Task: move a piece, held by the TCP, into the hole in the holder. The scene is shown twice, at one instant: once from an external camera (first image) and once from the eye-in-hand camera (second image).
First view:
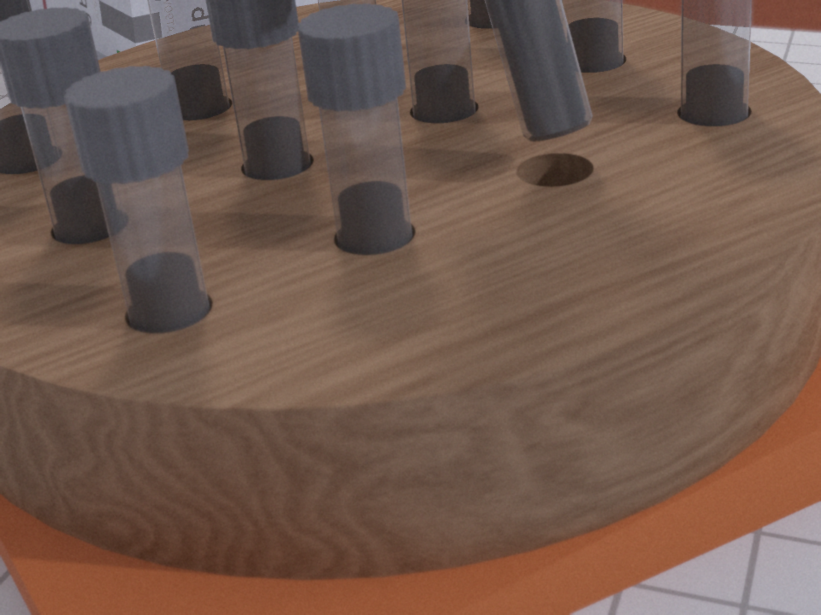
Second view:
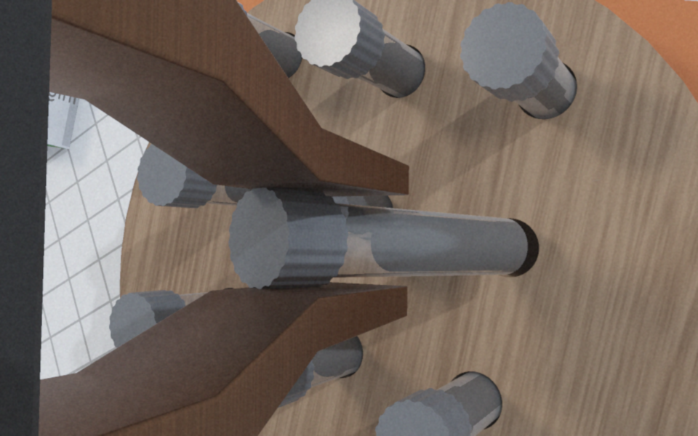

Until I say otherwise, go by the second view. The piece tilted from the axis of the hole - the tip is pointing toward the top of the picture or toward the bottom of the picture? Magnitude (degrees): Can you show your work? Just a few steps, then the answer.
Tip at [505, 246]
50 mm back along its center line: [342, 240]
If it were straight, that would be at [421, 246]
The difference has a component of 6.5 px toward the top of the picture
At about 6.08 px/mm, that's 6.5 / 6.08 = 1.1 mm
Its tail end leans asin(1.1 / 50) = 1° that way, so its tip points toward the bottom of the picture
So: down, 1 degree
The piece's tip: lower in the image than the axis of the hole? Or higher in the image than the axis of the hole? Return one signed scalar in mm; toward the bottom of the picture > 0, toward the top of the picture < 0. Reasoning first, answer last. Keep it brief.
Tip at [505, 246], hole at [509, 247]
Gap along the axis ≈ 7.8 mm
Pushed straight in, it lands at [513, 246]
Its miss has a component of 1.3 px toward the top of the picture
Scale that way ≈ 4.26 px/mm
Offset = 1.3 / 4.26 = 0.3 mm
So: -0.3
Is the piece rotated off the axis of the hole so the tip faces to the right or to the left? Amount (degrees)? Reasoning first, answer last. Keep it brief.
Tip at [505, 246]
50 mm back along its center line: [342, 240]
If it were straight, that would be at [421, 246]
The difference has a component of 85.5 px to the left
At about 5.49 px/mm, that's 85.5 / 5.49 = 15.6 mm
Its tail end leans asin(15.6 / 50) = 18° that way, so its tip points to the right
So: right, 18 degrees
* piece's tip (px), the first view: [559, 130]
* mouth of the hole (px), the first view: [554, 169]
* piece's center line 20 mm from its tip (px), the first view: [528, 21]
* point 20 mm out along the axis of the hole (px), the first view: [550, 65]
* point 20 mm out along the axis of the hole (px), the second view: [484, 248]
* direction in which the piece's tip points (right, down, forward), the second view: [0.72, 0.05, 0.69]
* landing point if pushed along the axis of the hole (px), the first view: [560, 170]
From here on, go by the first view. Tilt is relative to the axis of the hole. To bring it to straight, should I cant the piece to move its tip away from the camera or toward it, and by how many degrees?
Tip away from the camera, 13°
